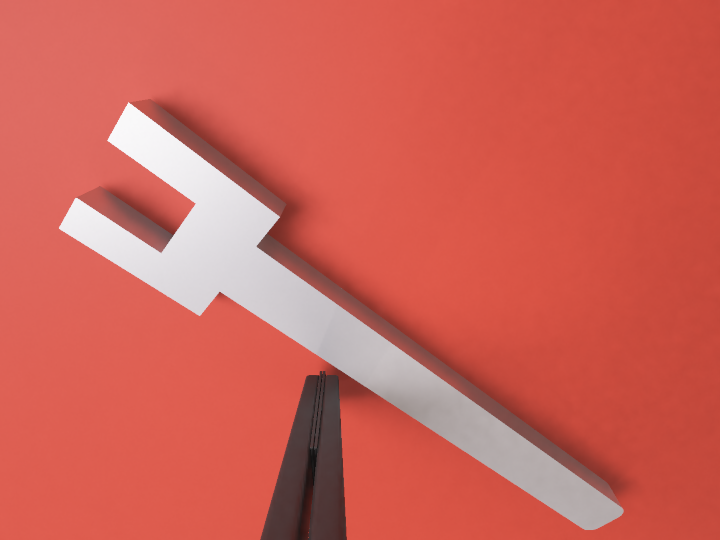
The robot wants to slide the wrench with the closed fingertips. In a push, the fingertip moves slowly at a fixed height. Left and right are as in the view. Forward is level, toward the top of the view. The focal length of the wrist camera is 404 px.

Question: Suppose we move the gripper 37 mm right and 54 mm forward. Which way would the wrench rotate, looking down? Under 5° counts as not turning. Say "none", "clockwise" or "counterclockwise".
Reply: clockwise
